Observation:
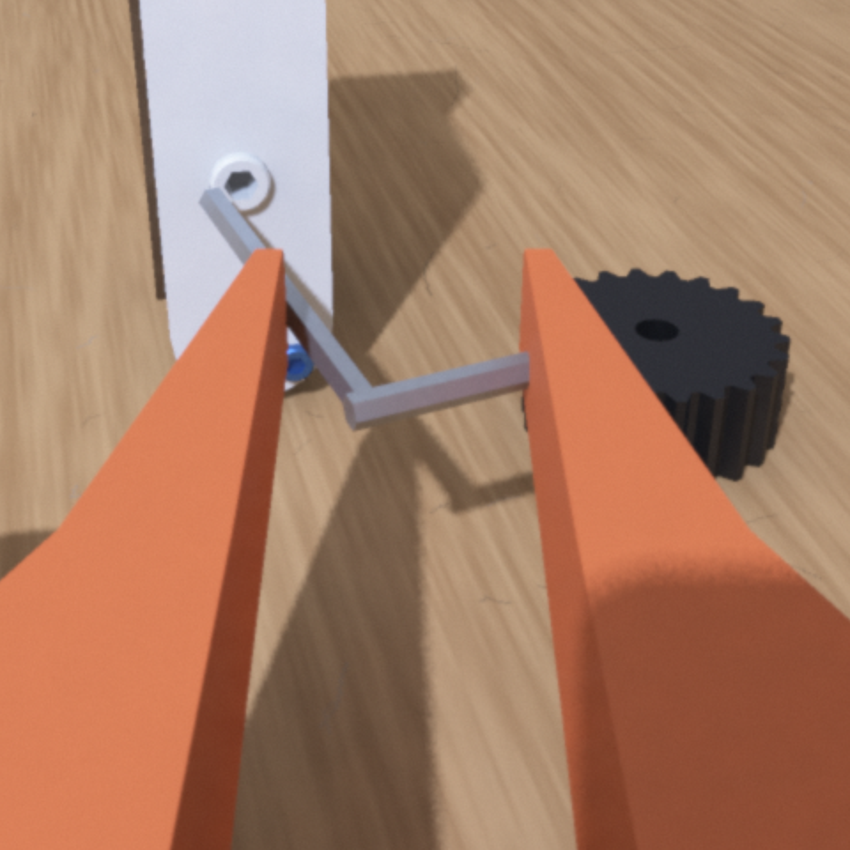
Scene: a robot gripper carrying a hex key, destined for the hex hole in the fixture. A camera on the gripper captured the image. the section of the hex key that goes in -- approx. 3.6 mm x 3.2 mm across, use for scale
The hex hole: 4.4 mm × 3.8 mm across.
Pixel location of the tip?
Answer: [212, 199]

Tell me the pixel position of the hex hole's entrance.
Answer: [241, 185]

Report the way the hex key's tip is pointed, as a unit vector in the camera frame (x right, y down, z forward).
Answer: [-0.40, -0.47, 0.79]

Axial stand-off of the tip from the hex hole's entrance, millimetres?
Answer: 3 mm

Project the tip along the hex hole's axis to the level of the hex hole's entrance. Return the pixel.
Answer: [210, 188]

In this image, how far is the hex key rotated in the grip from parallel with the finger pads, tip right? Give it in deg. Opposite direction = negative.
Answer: -24

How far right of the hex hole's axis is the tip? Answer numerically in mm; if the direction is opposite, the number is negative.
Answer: -4

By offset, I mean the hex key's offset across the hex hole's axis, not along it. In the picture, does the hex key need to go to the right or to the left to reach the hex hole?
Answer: It needs to go to the right.

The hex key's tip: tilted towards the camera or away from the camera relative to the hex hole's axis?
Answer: Towards

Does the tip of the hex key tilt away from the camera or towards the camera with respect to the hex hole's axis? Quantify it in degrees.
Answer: 2° towards

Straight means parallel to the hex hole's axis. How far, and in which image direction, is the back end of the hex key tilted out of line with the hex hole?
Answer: 13° to the right

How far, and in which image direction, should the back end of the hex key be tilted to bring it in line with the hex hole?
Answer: 13° to the left
